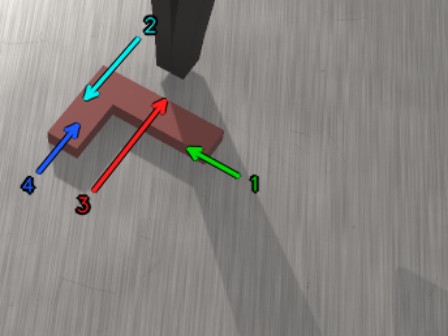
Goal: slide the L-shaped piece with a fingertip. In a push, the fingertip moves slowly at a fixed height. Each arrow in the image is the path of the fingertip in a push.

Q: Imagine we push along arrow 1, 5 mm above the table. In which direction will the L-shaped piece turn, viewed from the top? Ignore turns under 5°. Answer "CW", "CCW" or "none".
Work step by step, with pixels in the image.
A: The push goes from (238, 175) to (189, 149).
In the image, it goes mostly left.
The center of mass is at (130, 117).
The push's line passes through the center of mass.
Pushing left, through the center of mass, slides it with almost no turn.
Answer: none
